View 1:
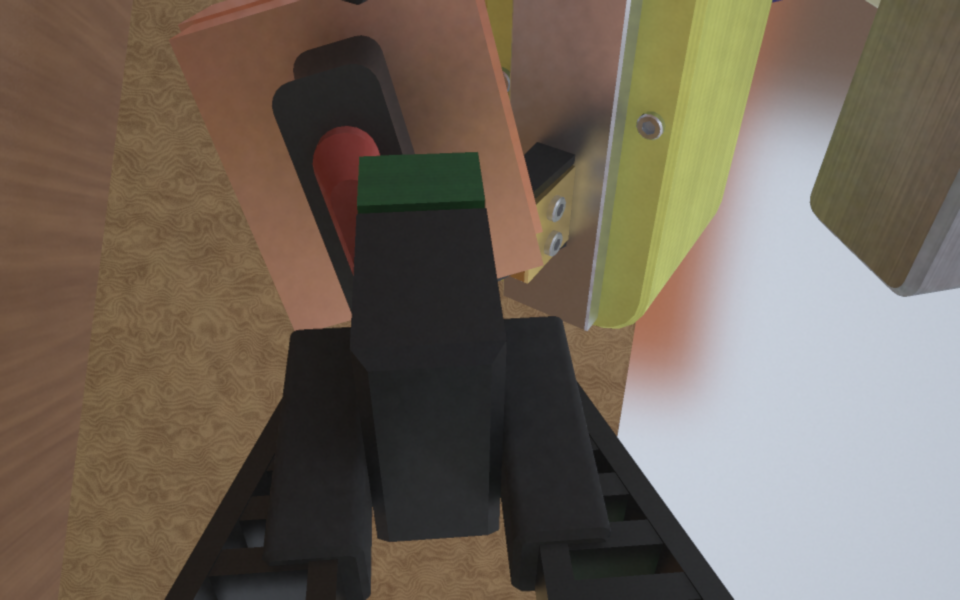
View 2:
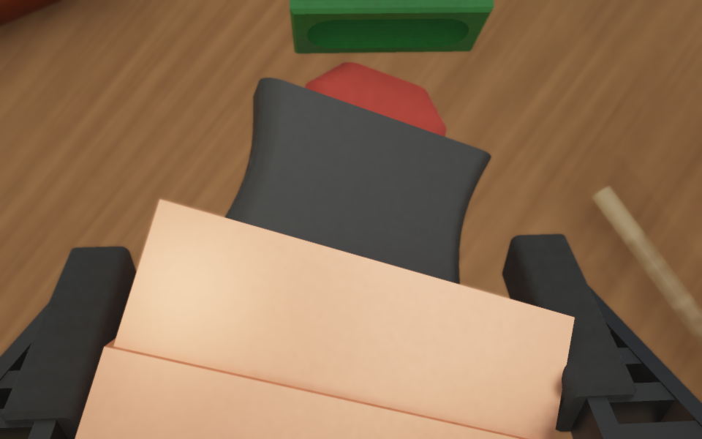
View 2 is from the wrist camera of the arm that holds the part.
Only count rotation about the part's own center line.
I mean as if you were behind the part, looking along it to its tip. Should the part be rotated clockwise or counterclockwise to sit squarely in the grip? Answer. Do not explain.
counterclockwise

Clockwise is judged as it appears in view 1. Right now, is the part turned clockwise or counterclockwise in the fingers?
counterclockwise

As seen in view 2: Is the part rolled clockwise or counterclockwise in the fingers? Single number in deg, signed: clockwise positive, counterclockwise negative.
14
